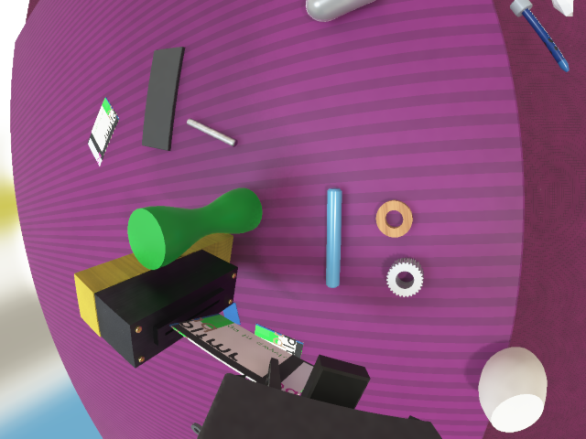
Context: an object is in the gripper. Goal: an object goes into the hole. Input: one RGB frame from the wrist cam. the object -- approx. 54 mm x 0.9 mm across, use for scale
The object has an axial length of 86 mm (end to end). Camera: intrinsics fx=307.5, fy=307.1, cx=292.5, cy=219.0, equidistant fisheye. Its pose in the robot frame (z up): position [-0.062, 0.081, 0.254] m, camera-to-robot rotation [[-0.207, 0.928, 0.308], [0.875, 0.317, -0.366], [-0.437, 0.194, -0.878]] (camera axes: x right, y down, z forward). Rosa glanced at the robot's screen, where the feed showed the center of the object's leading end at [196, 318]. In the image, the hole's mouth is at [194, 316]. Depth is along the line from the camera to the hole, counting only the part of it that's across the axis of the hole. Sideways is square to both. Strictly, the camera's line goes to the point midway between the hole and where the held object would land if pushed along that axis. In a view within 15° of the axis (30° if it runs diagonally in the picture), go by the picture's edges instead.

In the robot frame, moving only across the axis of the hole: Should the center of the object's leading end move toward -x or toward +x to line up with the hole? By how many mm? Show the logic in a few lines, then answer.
Move toward the bottom of the picture ≈ -0.9 mm, along [0.69, 0.00, 0.73]
Move away from the viewer ≈ -0.9 mm, along [0.73, 0.00, -0.69]
x: -0.9 × 0.69 + -0.9 × 0.73 = -1.3 mm
Answer: -x, 1.3 mm
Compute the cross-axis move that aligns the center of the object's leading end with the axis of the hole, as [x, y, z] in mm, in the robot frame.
[-1.3, 0.0, 0.0]
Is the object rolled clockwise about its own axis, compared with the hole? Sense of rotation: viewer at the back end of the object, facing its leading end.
Yes
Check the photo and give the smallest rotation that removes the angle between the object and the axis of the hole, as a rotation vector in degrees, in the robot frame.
[-1, 0, 1]
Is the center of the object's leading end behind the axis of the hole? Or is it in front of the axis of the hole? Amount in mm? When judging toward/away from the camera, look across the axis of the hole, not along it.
Behind, 0.9 mm
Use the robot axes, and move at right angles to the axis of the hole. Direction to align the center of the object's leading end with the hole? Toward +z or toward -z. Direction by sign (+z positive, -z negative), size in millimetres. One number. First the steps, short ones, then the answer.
Move toward the bottom of the picture ≈ -0.9 mm, along [0.69, 0.00, 0.73]
Move away from the viewer ≈ -0.9 mm, along [0.73, 0.00, -0.69]
z: -0.9 × 0.73 + -0.9 × -0.69 = 0.0 mm
Answer: 0.0
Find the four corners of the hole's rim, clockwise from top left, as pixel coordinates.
[165, 333], [219, 299], [219, 301], [165, 335]
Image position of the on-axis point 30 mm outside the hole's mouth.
[229, 337]
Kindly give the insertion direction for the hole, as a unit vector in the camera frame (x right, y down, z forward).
[-0.88, -0.32, 0.37]
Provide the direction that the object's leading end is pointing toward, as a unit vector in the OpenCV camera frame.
[-0.87, -0.33, 0.37]
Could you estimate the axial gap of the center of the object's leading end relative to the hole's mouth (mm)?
1.7 mm
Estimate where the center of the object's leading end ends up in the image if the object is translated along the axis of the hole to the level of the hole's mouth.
[194, 317]
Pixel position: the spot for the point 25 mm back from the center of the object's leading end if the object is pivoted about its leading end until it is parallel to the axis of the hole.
[225, 336]
